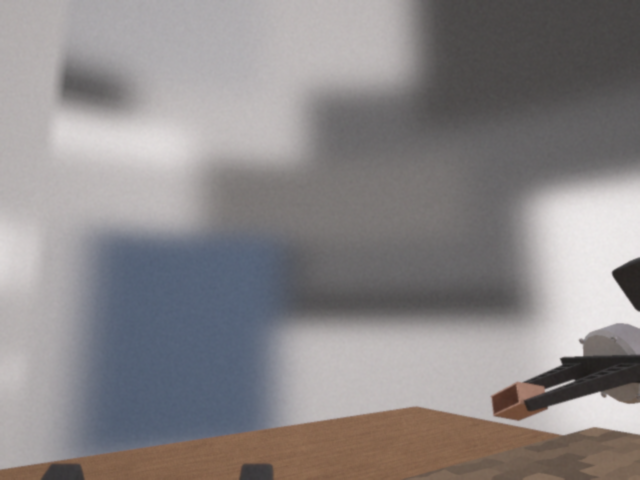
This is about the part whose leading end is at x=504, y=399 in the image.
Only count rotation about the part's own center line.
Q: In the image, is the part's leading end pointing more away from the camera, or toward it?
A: Toward
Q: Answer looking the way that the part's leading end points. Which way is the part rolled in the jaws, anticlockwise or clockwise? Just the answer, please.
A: Clockwise
